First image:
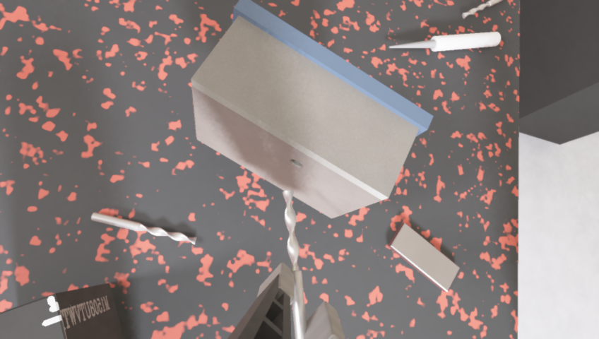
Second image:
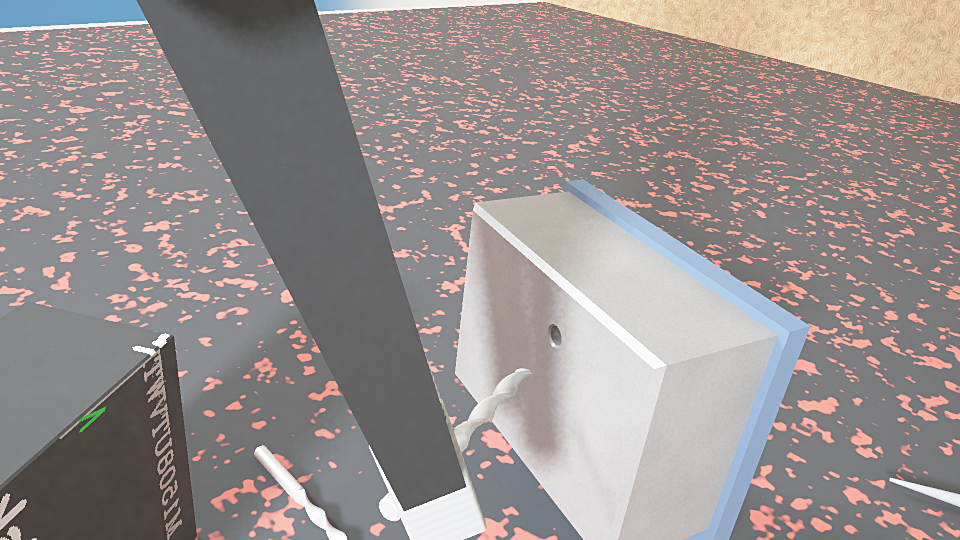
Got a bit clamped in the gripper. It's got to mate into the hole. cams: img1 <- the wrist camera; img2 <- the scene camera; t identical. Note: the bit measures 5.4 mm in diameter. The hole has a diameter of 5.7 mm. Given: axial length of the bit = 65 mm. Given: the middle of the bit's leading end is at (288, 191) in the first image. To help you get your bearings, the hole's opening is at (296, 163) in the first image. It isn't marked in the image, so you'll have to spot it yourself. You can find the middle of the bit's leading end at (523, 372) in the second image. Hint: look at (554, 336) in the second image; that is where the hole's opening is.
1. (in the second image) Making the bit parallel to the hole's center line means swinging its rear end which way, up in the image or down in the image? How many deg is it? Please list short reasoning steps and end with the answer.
Leading end at (523, 372)
50 mm back along its center line: (428, 470)
If it were straight, that would be at (350, 415)
The difference has a component of 66.6 px down in the image
At about 4.37 px/mm, that's 66.6 / 4.37 = 15.2 mm
Its rear end leans asin(15.2 / 50) = 18° that way, so its leading end points up in the image
Final answer: Up, 18°
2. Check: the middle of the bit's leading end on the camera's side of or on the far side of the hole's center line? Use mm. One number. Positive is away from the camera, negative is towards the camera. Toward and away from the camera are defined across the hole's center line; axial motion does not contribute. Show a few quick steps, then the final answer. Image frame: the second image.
The second image: leading end at (523, 372), hole at (554, 336)
The first image: leading end at (288, 191), hole at (296, 163)
Let g be the gap along the axis, d the offset away from the second image's camera, and s the offset downward in the second image
s ≈ 7.8 mm
In the second image it looks 10.6 mm out along the axis: 0.85 g + 0.53 d - 0.01 s = 10.6
In the first image it looks 2.9 mm across the axis (right is positive): -0.8 d + 0.6 s = 2.9
Solving: g = 11.2 mm, d = 2.2 mm
Final answer: 2.2
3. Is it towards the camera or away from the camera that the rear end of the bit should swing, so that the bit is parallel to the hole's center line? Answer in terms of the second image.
Away
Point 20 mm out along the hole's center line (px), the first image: (275, 201)
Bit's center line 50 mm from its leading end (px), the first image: (298, 304)
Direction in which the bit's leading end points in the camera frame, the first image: [-0.10, -0.95, 0.30]
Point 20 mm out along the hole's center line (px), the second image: (493, 350)
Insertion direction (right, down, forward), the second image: [0.88, -0.14, 0.46]
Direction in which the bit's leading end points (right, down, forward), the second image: [0.47, -0.31, 0.82]
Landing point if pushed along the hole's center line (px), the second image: (557, 364)
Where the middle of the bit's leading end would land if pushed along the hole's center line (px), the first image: (299, 171)
